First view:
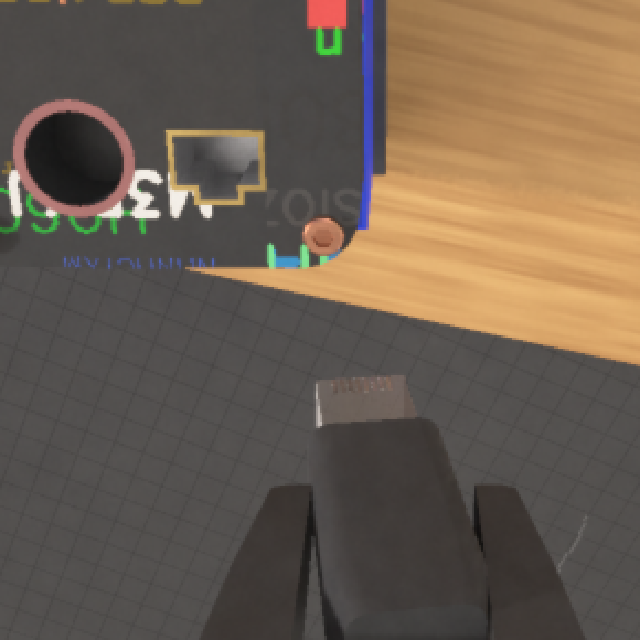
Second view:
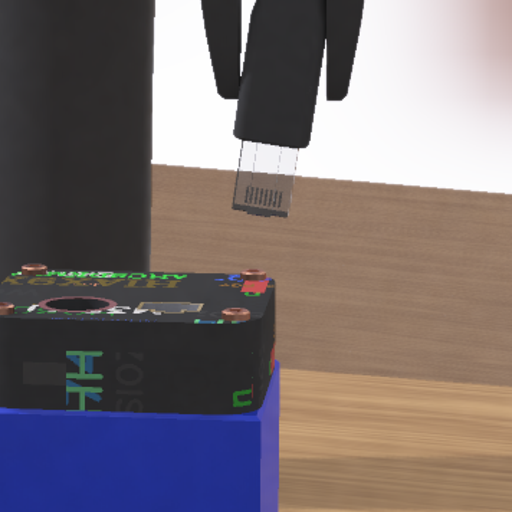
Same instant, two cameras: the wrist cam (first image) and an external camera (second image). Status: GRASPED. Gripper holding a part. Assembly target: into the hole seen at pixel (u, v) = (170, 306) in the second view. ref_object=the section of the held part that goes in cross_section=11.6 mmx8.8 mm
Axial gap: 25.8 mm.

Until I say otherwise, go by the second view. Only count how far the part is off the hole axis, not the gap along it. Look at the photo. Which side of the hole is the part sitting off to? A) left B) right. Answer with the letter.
B
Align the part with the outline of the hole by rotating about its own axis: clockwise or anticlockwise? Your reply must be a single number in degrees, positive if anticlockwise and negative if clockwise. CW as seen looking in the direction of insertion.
0
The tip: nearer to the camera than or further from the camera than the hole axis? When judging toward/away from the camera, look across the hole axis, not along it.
Nearer
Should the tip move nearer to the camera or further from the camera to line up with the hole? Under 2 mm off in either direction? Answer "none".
Further
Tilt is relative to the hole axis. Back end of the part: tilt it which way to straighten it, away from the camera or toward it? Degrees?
Away from the camera, 3°
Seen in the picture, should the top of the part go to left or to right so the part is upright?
left
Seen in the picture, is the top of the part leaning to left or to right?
right
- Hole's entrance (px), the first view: [216, 160]
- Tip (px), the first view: [360, 398]
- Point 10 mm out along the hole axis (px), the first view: [204, 178]
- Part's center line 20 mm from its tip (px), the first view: [379, 484]
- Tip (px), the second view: [260, 210]
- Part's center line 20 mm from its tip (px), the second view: [274, 116]
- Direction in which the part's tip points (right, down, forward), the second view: [-0.13, 0.97, 0.22]
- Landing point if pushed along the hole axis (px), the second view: [259, 332]
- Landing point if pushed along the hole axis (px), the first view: [365, 322]
